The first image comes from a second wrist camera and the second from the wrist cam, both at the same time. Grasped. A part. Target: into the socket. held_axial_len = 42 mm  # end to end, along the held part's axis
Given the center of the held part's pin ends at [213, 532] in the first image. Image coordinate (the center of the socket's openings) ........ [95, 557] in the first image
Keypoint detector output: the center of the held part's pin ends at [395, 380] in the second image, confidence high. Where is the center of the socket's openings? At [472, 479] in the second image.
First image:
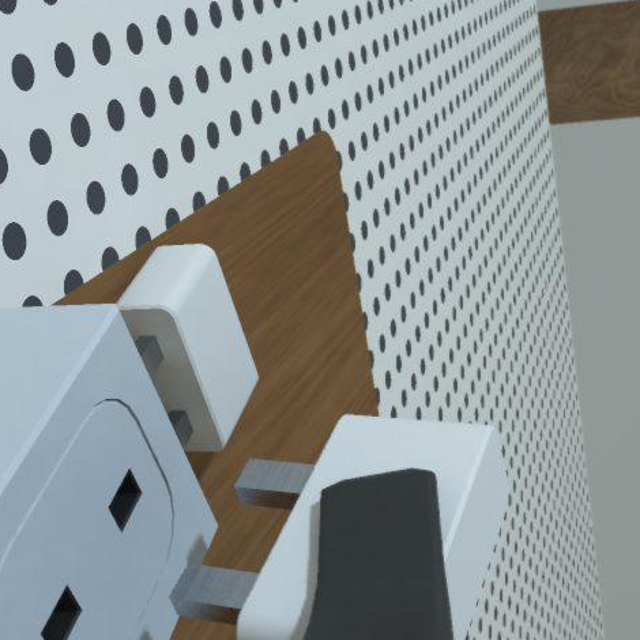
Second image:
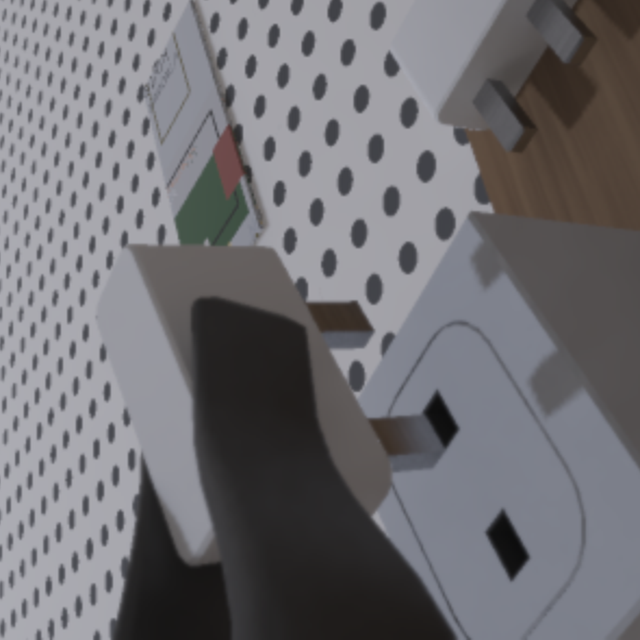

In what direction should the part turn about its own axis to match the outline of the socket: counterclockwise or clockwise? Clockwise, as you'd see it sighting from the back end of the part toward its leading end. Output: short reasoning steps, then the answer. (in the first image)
Across its leading end, its midline runs from [170, 605] to [250, 466]
Matched to the socket, that would run from [171, 608] to [249, 464]
So it's rolled about 2° clockwise
Answer: Counterclockwise

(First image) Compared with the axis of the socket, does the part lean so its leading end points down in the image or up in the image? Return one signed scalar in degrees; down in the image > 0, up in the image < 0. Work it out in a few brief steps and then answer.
Leading end at [213, 532]
30 mm back along its center line: [390, 555]
If it were straight, that would be at [396, 539]
The difference has a component of 16.3 px down in the image
At about 7.13 px/mm, that's 16.3 / 7.13 = 2.3 mm
Its back end leans asin(2.3 / 30) = 4° that way, so its leading end points up in the image
Answer: -4

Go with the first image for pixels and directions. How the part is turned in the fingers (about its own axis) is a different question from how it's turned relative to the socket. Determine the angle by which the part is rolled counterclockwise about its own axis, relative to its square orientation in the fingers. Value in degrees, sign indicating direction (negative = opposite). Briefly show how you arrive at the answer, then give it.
Across its leading end, its midline runs from [170, 605] to [250, 466]
Square in the fingers, that would run from [170, 605] to [250, 466]
So it's rolled about 0°
Answer: 0

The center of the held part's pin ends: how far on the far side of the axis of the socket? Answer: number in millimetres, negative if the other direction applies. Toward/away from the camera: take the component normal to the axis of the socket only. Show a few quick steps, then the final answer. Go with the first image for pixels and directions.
The first image: leading end at [213, 532], socket at [95, 557]
The second image: leading end at [395, 380], socket at [472, 479]
Let g be the gap along the axis, d the offset away from the first image's camera, and s the offset downward in the first image
s ≈ -4.5 mm
In the first image it looks 17.4 mm out along the axis: 0.84 g + 0.54 d + 0.01 s = 17.4
In the second image it looks -14.1 mm across the axis (down is positive): -0.97 d + 0.25 s = -14.1
Solving: g = 12.2 mm, d = 13.4 mm
Answer: 13.4

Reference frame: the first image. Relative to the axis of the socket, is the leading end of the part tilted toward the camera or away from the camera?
Away

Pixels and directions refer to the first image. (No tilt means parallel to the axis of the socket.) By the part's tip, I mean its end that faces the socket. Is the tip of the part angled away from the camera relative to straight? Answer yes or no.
yes

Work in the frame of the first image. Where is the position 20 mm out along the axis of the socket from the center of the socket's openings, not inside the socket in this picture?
[217, 563]

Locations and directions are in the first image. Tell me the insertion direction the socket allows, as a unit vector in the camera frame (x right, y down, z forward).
[-0.94, 0.06, 0.34]

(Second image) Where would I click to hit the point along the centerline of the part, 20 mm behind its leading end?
[286, 385]

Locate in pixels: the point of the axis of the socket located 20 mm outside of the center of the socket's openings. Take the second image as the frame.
[360, 479]

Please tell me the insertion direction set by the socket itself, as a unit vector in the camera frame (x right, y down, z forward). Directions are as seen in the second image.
[0.91, 0.15, 0.40]

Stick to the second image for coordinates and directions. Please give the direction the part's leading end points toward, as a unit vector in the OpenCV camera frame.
[0.88, 0.10, 0.47]

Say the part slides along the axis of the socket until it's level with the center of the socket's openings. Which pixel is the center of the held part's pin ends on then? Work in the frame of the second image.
[460, 383]

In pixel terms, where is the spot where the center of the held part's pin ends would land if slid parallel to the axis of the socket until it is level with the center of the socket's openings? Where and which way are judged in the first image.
[144, 529]

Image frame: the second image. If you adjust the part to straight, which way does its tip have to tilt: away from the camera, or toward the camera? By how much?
Toward the camera, 4 degrees

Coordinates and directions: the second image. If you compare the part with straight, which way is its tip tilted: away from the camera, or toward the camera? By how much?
Away from the camera, 4 degrees
